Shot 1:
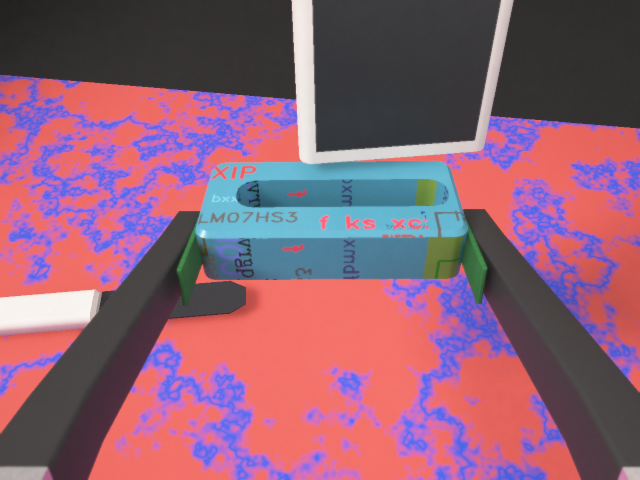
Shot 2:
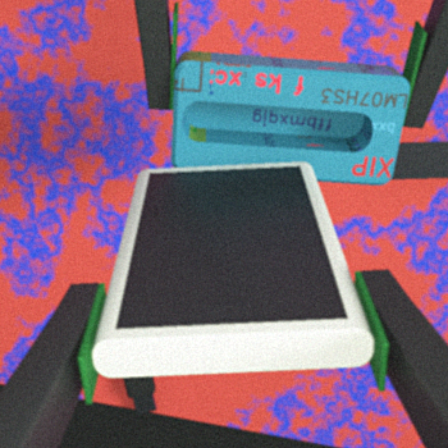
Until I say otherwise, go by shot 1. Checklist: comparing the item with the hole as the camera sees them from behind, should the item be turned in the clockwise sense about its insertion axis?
Yes
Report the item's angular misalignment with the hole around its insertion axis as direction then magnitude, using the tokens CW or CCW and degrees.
CCW 7
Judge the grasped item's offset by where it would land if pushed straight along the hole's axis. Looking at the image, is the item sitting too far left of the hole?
No
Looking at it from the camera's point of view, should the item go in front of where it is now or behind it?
front
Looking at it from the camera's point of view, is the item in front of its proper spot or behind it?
behind
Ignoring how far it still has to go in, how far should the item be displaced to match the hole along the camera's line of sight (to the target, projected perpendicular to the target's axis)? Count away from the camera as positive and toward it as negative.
-22 mm
